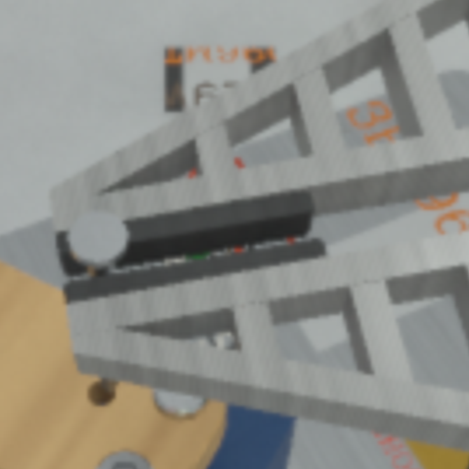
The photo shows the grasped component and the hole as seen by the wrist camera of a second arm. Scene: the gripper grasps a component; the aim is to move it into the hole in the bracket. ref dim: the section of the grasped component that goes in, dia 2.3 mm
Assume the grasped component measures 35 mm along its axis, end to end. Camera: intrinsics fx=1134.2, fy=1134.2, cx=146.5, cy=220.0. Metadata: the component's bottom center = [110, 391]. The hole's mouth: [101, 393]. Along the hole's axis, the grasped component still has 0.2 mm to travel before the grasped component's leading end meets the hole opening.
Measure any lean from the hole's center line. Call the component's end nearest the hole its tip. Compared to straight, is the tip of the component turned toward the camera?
No
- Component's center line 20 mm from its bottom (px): [104, 313]
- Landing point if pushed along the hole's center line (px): [110, 392]
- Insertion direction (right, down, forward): [0.02, 0.61, 0.79]
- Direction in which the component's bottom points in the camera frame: [0.00, 0.51, 0.86]
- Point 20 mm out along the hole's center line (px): [91, 293]
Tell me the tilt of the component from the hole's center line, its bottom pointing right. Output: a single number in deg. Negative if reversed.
0
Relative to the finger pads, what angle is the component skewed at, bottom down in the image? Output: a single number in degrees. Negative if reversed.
4
